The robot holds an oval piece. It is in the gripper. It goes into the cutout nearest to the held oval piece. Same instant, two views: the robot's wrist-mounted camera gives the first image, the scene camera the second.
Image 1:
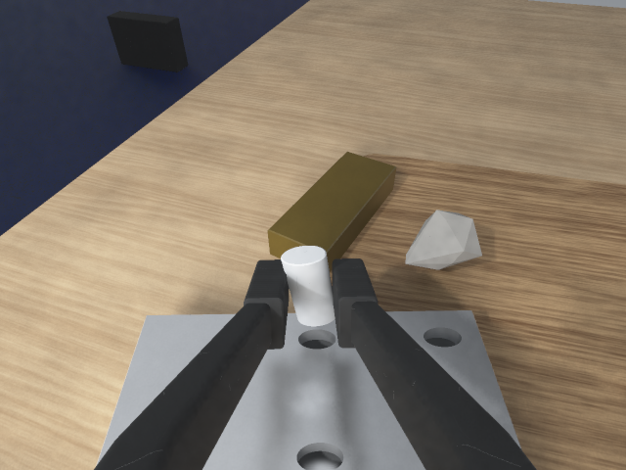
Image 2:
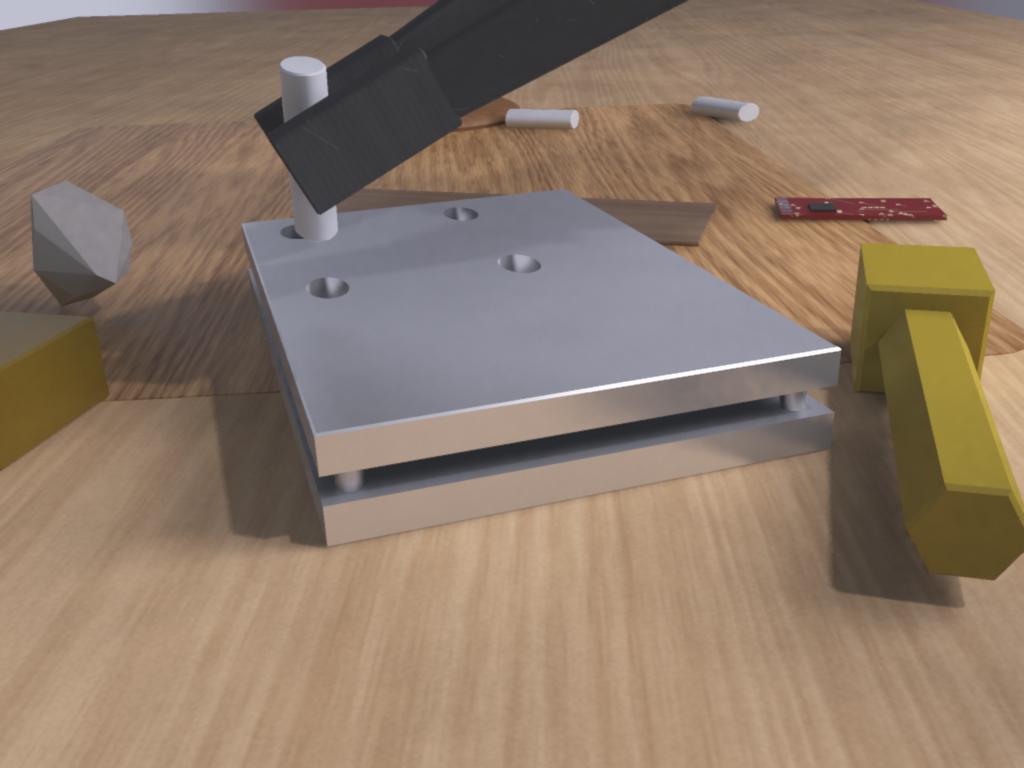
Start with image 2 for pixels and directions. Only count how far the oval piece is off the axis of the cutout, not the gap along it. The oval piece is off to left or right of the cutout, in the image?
Left
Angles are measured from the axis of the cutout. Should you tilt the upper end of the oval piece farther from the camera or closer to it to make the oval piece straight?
farther
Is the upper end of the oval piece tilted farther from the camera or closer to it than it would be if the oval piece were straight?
closer
